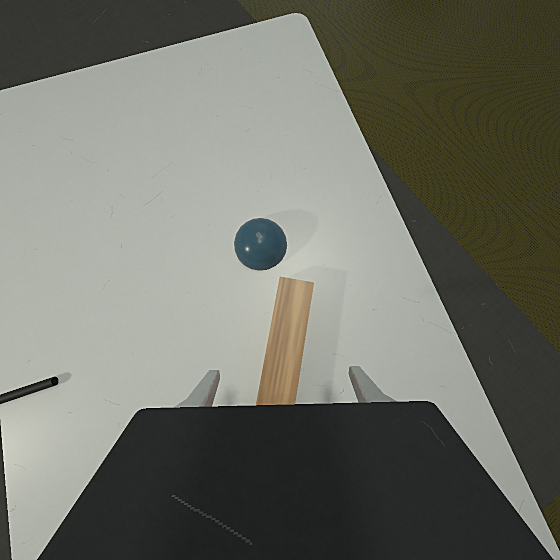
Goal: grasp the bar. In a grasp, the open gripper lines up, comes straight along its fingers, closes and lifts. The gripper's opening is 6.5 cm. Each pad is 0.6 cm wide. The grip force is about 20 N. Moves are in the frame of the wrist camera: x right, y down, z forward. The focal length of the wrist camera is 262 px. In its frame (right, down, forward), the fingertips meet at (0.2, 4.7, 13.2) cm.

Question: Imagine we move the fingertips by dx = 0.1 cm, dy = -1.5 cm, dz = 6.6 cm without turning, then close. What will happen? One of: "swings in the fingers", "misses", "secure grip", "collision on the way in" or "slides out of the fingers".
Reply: secure grip
